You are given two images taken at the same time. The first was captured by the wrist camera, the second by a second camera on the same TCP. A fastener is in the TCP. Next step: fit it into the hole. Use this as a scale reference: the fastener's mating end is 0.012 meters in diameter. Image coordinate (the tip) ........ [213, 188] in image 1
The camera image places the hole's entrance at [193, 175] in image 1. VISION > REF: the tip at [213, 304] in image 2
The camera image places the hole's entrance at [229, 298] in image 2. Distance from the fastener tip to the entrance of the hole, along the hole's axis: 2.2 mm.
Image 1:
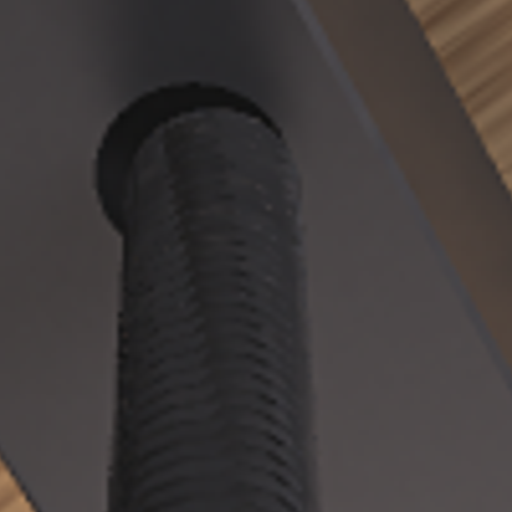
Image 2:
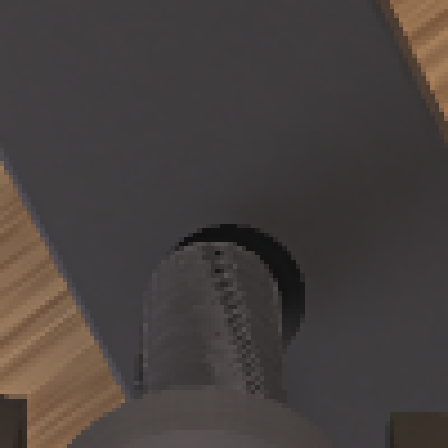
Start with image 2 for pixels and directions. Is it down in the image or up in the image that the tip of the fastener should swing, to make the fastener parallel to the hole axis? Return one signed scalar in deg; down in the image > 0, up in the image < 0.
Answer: 0.0
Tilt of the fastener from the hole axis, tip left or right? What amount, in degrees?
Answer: 0.0 degrees
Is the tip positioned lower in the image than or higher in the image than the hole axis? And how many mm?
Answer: 0.0 mm
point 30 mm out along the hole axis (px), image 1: [190, 381]
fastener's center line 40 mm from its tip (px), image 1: [213, 481]
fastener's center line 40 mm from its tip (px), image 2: [207, 445]
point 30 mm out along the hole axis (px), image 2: [227, 397]
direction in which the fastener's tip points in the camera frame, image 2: [-0.01, -0.26, 0.96]
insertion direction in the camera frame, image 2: [-0.01, -0.26, 0.96]
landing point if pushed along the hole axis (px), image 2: [213, 298]
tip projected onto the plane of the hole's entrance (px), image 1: [213, 174]
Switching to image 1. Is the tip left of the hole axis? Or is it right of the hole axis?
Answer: right
